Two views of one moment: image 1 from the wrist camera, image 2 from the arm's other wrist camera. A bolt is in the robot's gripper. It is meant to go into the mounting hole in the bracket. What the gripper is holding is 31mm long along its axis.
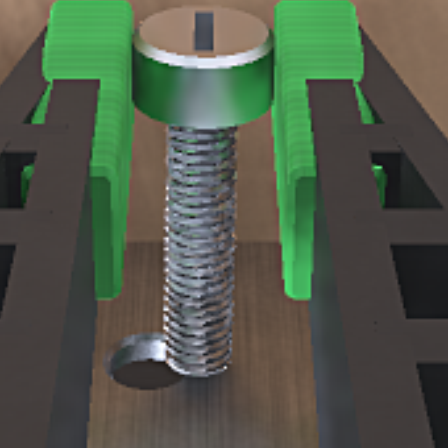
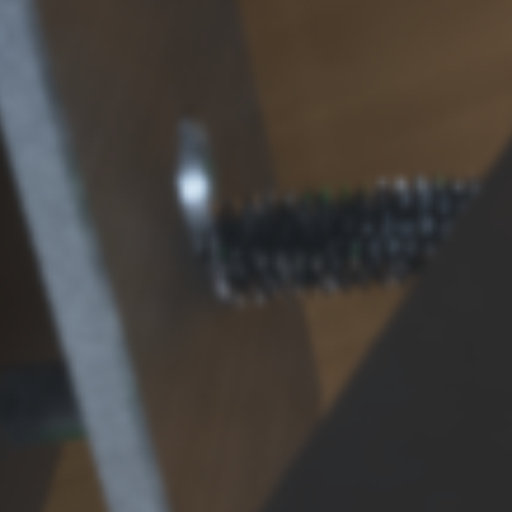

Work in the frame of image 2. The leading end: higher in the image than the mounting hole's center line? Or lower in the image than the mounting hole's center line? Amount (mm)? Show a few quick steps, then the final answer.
Leading end at [220, 253], mounting hole at [199, 184]
Gap along the axis ≈ 0.2 mm
Pushed straight in, it lands at [215, 254]
Its miss has a component of 71.2 px down in the image
Scale that way ≈ 19.31 px/mm
Offset = 71.2 / 19.31 = 3.7 mm
Answer: lower, 3.7 mm

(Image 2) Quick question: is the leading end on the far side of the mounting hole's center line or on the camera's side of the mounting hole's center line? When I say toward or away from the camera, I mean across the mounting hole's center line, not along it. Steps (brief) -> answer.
Image 2: leading end at [220, 253], mounting hole at [199, 184]
Image 1: leading end at [197, 358], mounting hole at [148, 360]
Let g be the gap along the axis, d the offset away from image 2's camera, and s the offset downward in image 2
s ≈ 3.7 mm
In image 2 it looks 0.7 mm out along the axis: 0.98 g + 0.21 d = 0.7
In image 1 it looks 4.3 mm across the axis (right is positive): 0.53 d + 0.85 s = 4.3
Solving: g = 0.2 mm, d = 2.2 mm
Answer: far side

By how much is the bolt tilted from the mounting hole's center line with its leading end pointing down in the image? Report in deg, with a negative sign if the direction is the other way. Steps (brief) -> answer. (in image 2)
Leading end at [220, 253]
10 mm back along its center line: [409, 231]
If it were straight, that would be at [409, 232]
The difference has a component of 0.1 px up in the image
At about 19.11 px/mm, that's 0.1 / 19.11 = 0.0 mm
Its tail end leans asin(0.0 / 10) = 0° that way
Answer: 0
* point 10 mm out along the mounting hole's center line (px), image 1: [147, 264]
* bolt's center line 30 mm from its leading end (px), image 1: [203, 42]
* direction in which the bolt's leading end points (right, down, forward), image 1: [-0.02, 0.91, 0.40]
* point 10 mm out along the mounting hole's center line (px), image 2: [391, 162]
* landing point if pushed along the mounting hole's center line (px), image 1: [197, 360]
